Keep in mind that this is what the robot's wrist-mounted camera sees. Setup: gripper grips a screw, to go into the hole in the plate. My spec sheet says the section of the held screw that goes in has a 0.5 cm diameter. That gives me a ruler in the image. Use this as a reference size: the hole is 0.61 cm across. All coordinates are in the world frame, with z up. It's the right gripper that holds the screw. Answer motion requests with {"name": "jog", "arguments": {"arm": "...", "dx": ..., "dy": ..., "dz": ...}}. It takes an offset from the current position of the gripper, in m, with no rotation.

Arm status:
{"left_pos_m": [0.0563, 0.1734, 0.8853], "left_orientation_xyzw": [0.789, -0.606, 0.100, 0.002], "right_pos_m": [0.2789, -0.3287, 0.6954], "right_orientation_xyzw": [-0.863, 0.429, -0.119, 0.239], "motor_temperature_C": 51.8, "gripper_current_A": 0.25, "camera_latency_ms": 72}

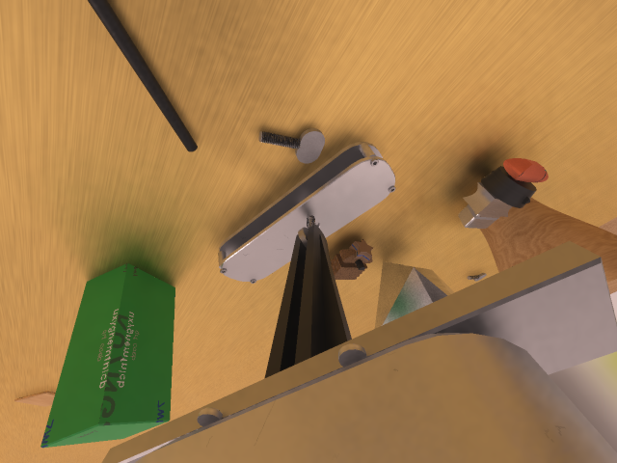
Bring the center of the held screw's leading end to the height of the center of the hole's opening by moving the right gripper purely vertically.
{"name": "jog", "arguments": {"arm": "right", "dx": 0.0000, "dy": 0.0000, "dz": -0.0011}}
